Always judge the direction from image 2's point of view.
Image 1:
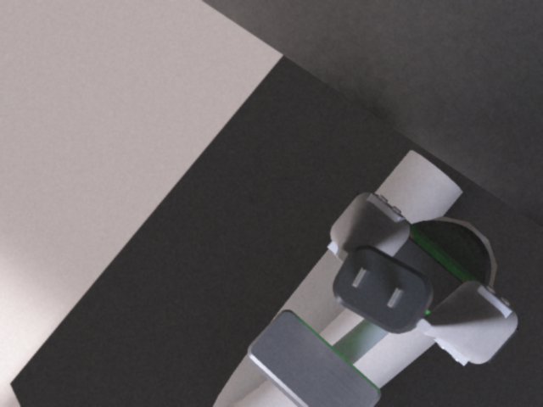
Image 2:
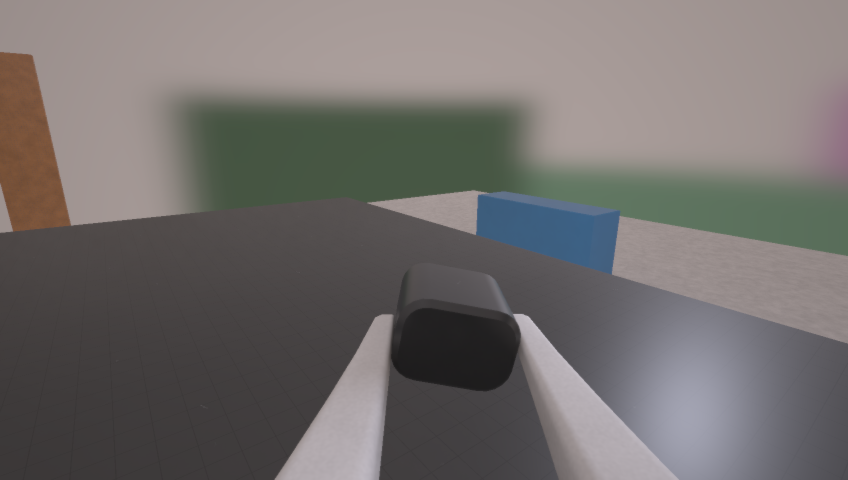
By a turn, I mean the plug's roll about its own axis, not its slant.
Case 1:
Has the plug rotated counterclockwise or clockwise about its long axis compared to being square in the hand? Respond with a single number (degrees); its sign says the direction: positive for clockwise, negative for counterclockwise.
11
